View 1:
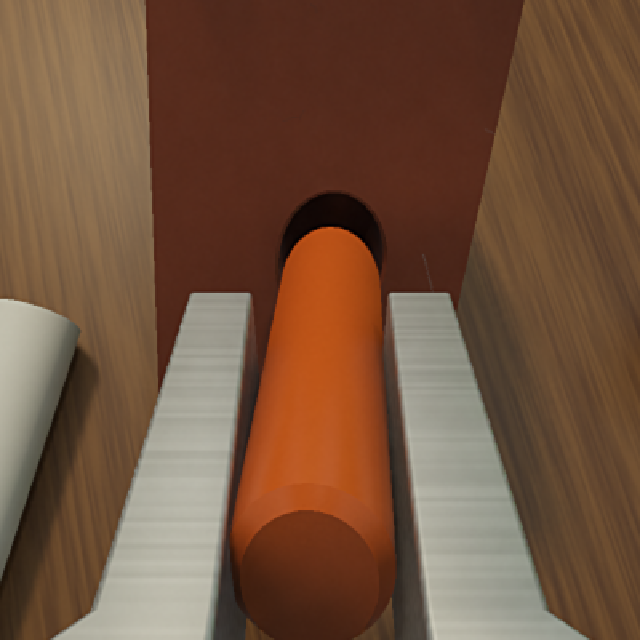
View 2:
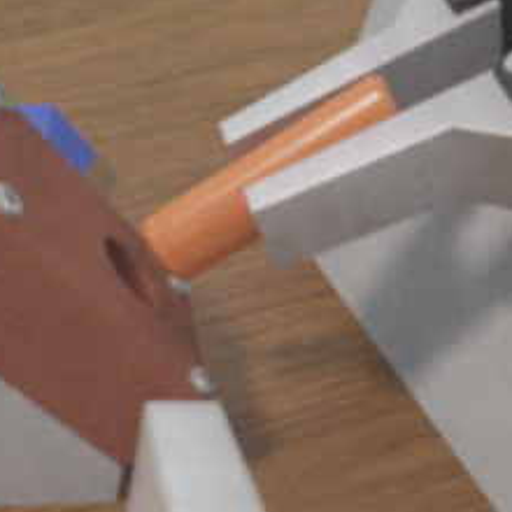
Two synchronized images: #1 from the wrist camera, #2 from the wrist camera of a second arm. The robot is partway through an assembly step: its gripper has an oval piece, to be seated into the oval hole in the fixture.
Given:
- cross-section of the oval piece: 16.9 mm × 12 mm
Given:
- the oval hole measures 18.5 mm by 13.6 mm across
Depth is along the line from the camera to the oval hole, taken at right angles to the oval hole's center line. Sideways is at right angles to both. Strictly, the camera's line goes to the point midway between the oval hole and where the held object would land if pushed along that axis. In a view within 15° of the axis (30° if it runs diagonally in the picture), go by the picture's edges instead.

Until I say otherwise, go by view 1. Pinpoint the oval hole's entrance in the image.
(330, 263)
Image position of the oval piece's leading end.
(330, 289)
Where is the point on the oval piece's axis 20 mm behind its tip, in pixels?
(324, 379)
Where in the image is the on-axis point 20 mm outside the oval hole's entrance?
(331, 337)
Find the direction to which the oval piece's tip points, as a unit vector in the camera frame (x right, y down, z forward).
[0.04, -0.56, 0.83]
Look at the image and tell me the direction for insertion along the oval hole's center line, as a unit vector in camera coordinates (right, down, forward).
[0.01, -0.54, 0.84]
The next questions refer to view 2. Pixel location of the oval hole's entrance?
(132, 272)
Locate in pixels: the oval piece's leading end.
(162, 253)
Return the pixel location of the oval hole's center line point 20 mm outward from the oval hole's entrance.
(219, 213)
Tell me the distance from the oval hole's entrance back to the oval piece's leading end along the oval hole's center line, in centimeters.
0.70
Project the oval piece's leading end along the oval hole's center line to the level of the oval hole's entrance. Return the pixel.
(133, 273)
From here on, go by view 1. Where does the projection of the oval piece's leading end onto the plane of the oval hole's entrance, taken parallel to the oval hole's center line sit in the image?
(330, 266)
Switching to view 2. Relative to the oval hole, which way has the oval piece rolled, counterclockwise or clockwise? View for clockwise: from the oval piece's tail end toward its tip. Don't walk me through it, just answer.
Counterclockwise
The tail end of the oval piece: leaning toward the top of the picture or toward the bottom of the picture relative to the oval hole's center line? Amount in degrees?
3° down
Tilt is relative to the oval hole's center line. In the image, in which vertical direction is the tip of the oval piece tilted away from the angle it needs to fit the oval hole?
Up
